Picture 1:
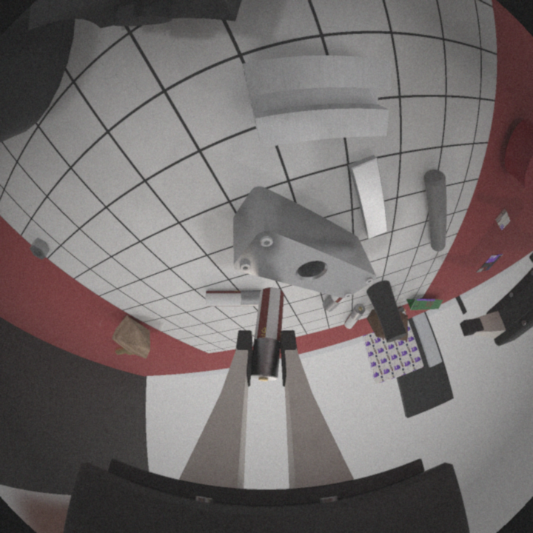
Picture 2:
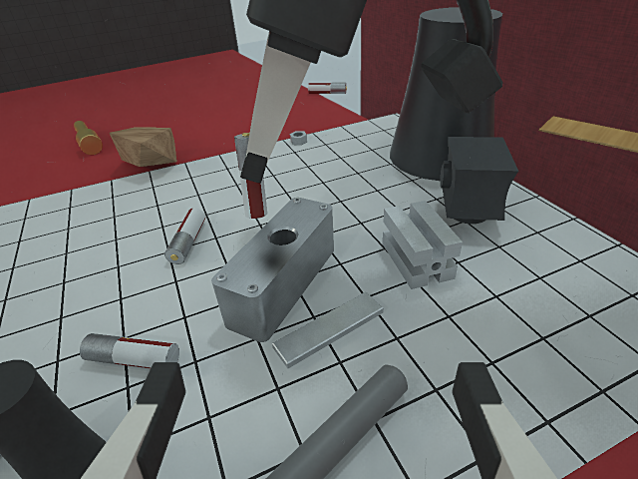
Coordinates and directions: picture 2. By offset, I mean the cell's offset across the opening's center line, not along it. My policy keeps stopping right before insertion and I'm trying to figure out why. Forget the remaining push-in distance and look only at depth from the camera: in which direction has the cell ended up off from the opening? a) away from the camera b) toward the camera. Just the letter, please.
a

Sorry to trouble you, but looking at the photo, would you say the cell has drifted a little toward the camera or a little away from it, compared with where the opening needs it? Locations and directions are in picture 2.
away

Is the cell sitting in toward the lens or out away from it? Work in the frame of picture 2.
out

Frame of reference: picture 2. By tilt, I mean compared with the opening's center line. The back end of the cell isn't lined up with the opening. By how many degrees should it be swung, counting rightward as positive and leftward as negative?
-2°

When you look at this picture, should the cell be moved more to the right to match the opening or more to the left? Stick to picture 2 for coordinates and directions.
right

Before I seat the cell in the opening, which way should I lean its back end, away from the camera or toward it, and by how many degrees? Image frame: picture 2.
Toward the camera, by 12 degrees.

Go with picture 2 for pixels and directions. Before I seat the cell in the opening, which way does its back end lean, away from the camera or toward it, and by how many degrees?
Away from the camera, by 12 degrees.

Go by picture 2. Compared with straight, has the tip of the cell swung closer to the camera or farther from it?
closer
